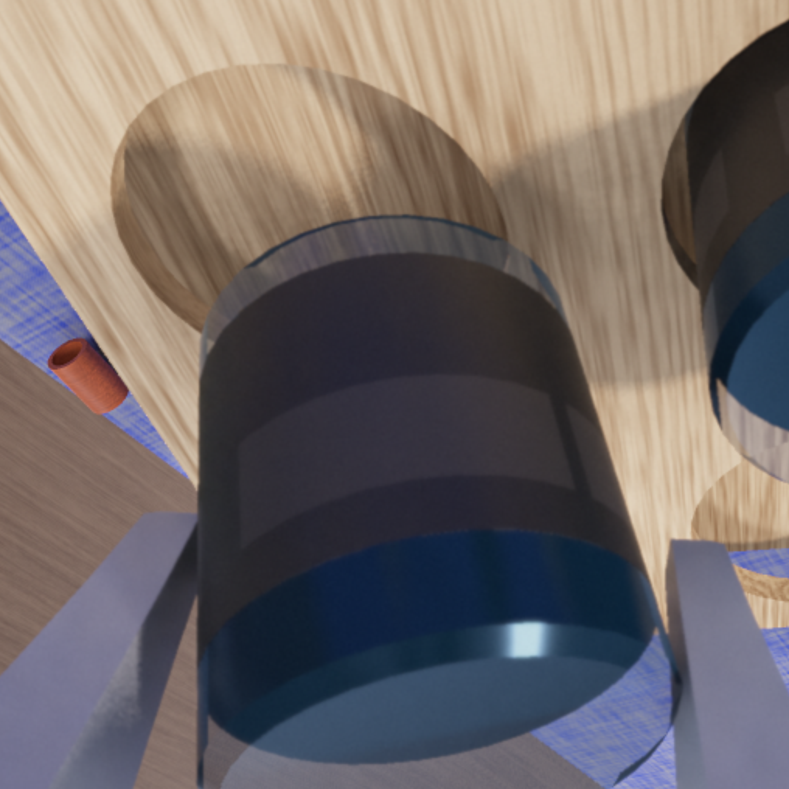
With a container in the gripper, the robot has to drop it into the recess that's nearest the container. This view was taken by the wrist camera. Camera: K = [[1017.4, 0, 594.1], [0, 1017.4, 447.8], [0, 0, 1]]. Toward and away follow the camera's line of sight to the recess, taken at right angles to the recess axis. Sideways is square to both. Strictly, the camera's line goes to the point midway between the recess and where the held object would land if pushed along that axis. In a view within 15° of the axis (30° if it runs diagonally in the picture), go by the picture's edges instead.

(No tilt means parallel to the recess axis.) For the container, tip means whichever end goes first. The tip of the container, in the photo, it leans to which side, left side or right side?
left
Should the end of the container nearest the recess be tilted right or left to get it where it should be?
right
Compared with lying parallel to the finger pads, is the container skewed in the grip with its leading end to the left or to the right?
left
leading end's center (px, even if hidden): (390, 351)
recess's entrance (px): (315, 244)
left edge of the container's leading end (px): (216, 335)
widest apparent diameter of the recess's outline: 411 px
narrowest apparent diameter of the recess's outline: 299 px
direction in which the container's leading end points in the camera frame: [-0.23, -0.76, 0.61]
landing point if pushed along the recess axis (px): (409, 254)
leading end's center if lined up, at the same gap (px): (286, 341)
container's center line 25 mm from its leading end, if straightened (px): (362, 495)
